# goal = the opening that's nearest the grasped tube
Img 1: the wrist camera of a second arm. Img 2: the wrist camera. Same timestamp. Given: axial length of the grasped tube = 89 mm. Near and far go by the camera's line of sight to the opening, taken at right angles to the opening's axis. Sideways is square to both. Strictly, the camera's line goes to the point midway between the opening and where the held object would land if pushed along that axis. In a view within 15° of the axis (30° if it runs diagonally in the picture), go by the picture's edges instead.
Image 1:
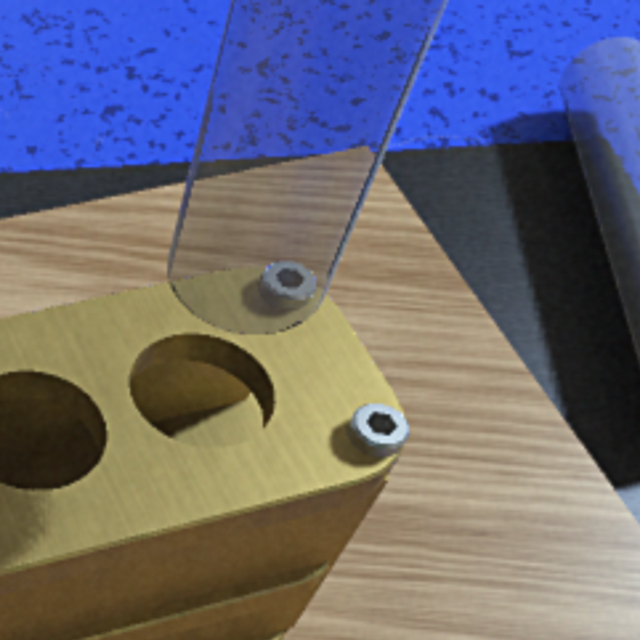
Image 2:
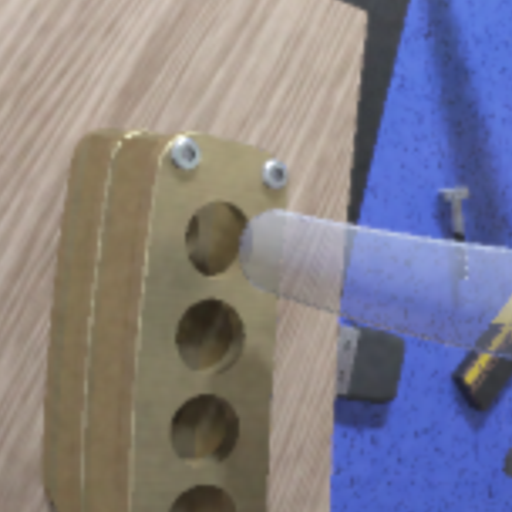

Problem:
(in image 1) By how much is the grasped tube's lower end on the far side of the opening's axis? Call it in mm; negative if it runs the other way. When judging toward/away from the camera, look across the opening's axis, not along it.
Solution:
0.0

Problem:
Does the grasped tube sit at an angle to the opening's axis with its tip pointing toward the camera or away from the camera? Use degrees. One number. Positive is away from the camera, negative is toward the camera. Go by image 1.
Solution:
3.4

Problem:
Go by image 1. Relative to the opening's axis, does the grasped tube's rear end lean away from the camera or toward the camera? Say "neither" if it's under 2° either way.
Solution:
Toward

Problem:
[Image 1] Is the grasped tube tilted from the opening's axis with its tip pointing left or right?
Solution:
Right

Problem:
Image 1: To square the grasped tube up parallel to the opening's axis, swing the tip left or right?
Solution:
Left
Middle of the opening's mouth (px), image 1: [202, 389]
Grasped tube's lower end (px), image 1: [244, 278]
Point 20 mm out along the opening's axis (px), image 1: [251, 261]
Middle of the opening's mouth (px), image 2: [220, 240]
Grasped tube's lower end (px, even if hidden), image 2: [271, 250]
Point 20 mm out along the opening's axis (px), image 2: [278, 251]
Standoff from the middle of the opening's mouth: 17.6 mm
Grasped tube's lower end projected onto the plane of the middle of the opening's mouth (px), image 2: [220, 240]
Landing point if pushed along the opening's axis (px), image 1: [202, 389]
